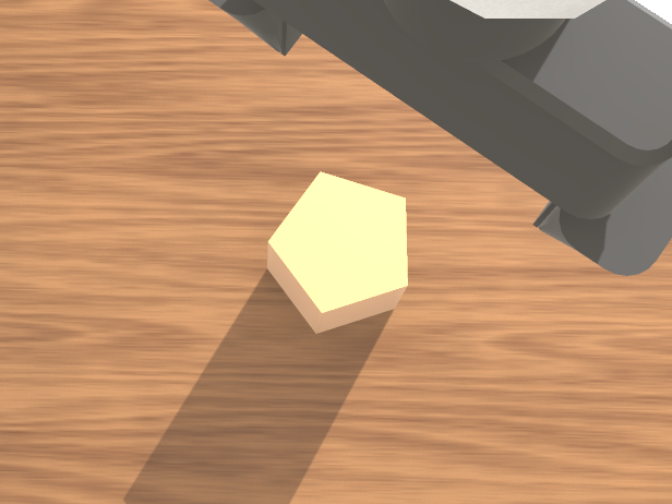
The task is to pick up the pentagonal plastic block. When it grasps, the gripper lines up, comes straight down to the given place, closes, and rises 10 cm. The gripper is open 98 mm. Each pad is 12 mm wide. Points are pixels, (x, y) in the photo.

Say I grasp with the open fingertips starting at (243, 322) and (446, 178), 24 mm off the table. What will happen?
It's held firmly, and lifts cleanly.
